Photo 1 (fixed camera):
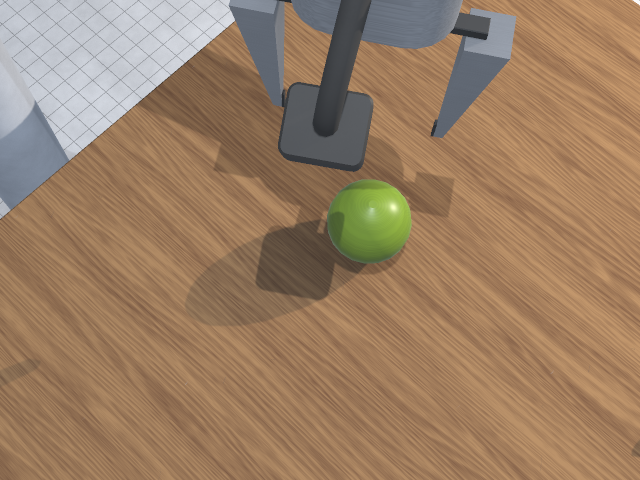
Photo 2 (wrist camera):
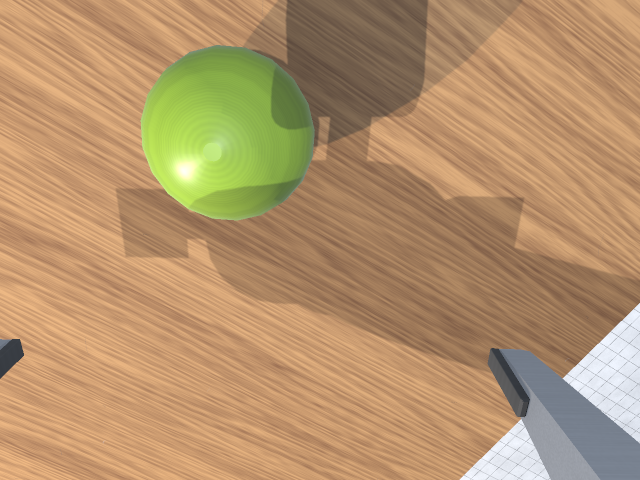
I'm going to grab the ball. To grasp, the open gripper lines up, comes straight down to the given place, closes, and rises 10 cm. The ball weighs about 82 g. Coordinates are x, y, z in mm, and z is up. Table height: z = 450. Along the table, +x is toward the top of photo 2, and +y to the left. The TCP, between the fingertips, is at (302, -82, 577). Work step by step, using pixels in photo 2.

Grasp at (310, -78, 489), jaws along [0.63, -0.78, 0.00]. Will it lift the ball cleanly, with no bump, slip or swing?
Open fingertips: (184, 272) and (377, 117)
Their height above the table: 39 mm
Way in: clear.
The fingers overlap it by 11 mm from their tips.
They only catch its edge, so the first finger pushes it aside.
Answer: No.
